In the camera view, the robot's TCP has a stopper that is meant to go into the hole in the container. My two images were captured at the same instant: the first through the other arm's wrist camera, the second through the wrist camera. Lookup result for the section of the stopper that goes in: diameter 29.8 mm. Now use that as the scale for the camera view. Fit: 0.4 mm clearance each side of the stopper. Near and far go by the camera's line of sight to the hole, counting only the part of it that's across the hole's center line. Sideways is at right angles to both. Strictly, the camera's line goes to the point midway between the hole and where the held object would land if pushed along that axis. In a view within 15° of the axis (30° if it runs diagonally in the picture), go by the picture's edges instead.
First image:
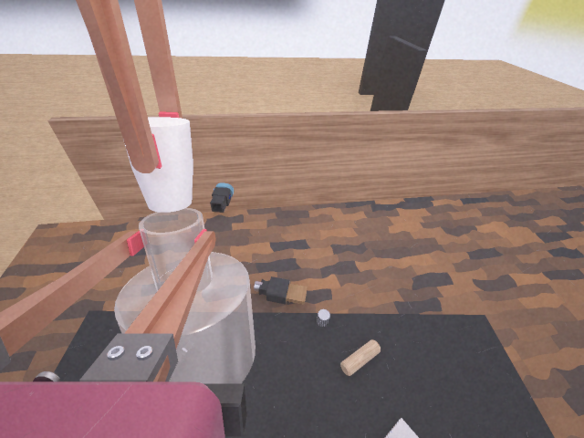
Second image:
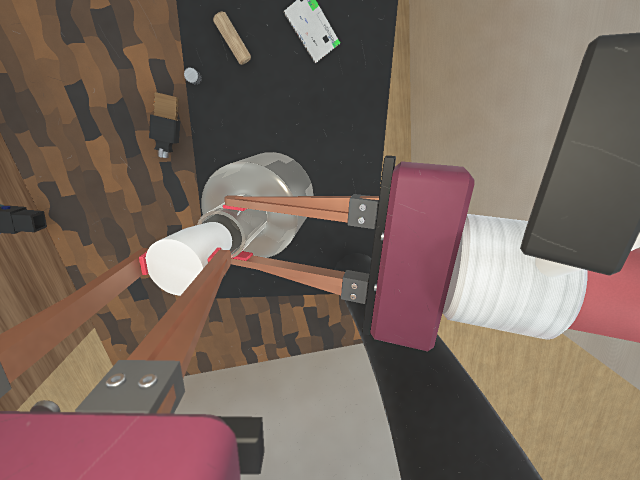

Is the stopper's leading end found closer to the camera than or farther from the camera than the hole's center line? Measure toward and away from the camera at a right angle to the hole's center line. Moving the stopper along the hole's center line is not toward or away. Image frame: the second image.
closer

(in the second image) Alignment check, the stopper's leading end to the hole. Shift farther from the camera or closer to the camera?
farther

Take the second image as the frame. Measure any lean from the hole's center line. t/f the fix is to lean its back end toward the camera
false

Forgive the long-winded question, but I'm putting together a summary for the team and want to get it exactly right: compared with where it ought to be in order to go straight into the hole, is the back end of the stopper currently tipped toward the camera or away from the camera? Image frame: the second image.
Toward

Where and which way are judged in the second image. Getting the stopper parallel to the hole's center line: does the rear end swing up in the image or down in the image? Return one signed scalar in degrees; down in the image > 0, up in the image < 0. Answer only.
1
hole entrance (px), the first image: (171, 219)
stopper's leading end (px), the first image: (170, 203)
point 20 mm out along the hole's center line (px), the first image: (164, 188)
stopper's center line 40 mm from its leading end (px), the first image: (157, 130)
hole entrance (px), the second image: (220, 235)
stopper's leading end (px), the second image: (215, 238)
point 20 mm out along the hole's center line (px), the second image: (205, 247)
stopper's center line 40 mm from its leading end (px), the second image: (179, 264)
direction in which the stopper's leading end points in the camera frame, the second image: [0.15, -0.34, 0.93]
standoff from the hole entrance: 11.7 mm
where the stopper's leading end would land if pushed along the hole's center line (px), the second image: (223, 232)
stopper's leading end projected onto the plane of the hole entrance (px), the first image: (174, 221)

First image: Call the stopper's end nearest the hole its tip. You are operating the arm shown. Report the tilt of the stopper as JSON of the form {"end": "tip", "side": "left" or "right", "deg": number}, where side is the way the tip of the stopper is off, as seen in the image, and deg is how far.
{"end": "tip", "side": "left", "deg": 2}

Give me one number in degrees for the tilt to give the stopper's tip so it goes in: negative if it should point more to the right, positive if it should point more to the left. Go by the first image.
-2°
